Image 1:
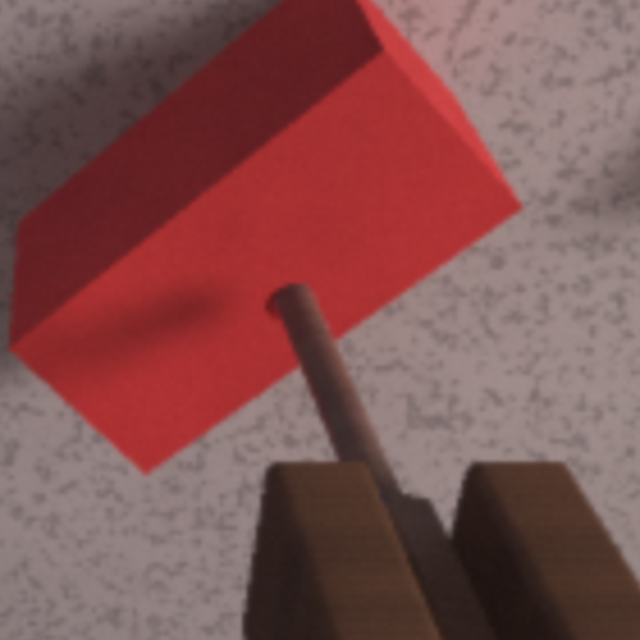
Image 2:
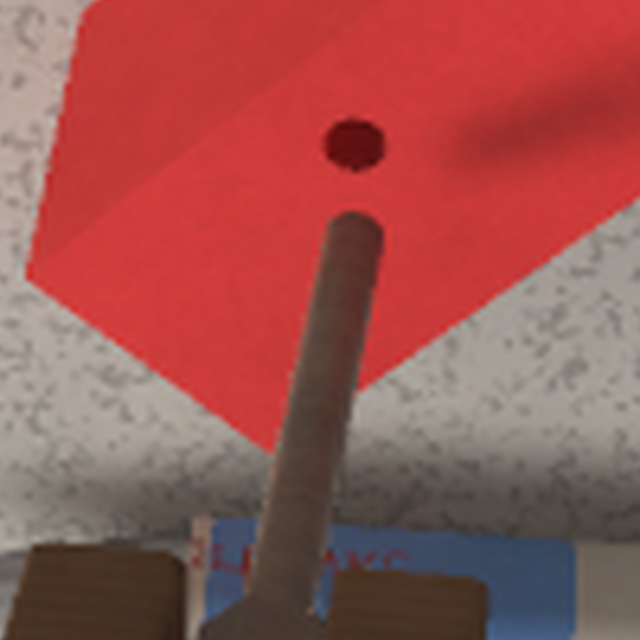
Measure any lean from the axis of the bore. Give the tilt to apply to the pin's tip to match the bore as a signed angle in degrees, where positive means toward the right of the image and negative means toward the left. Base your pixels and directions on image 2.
-5°
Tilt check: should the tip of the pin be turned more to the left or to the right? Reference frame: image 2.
left
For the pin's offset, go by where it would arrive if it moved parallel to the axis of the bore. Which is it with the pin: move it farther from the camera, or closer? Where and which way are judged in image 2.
Move it closer to the camera, 4 mm.
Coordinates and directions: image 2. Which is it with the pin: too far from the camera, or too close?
Too far from the camera, 4 mm.
